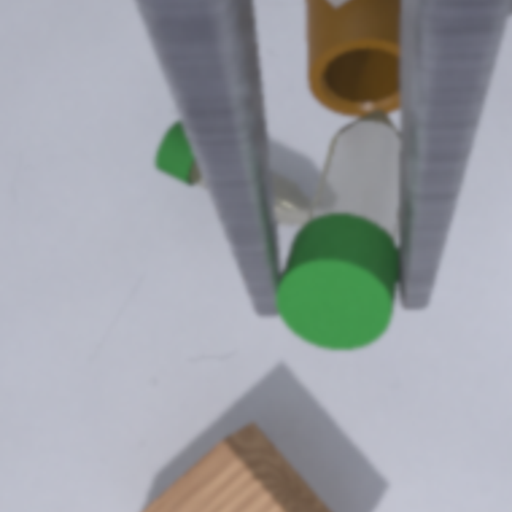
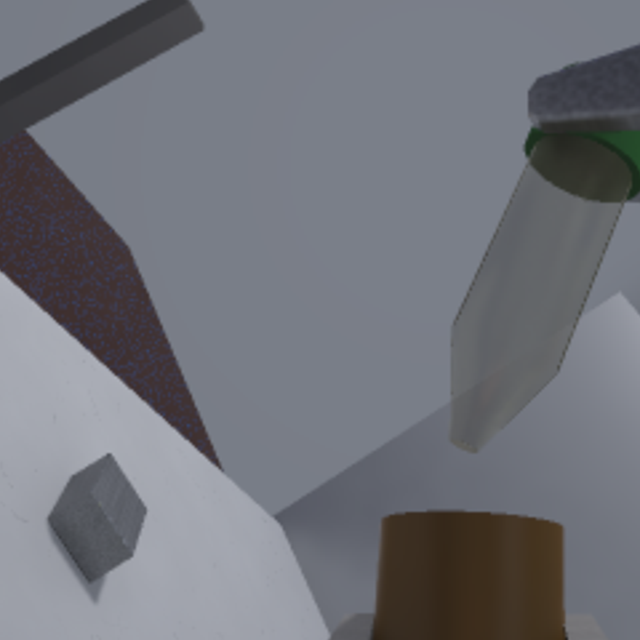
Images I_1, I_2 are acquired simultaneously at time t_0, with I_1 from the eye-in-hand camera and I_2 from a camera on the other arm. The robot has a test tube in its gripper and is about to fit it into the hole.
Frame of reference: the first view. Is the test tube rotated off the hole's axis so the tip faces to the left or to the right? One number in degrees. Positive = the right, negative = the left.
+9
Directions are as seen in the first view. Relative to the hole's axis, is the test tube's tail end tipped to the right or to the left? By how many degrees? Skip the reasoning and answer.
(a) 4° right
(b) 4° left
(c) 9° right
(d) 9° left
d
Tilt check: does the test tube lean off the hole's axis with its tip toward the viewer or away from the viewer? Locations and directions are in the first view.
away
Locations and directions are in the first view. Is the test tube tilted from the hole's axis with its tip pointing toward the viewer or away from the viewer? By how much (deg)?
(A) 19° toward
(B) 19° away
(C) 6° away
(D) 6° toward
B
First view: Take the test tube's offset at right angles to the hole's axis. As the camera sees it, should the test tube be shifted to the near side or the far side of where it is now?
the near side
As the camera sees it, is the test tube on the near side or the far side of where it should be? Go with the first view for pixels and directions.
the far side
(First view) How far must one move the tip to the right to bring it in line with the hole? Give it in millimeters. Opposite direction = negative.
-2.0
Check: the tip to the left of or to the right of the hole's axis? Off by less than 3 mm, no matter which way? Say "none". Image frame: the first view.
none
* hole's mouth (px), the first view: (365, 80)
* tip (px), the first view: (378, 118)
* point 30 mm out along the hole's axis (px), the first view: (374, 204)
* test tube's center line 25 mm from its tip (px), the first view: (361, 191)
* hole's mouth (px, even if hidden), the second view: (472, 524)
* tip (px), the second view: (463, 446)
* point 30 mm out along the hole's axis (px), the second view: (479, 293)
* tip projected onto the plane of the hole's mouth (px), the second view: (460, 522)
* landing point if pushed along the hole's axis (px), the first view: (376, 82)
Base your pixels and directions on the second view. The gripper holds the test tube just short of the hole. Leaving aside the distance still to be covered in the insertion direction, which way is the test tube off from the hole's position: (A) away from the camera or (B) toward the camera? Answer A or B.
B
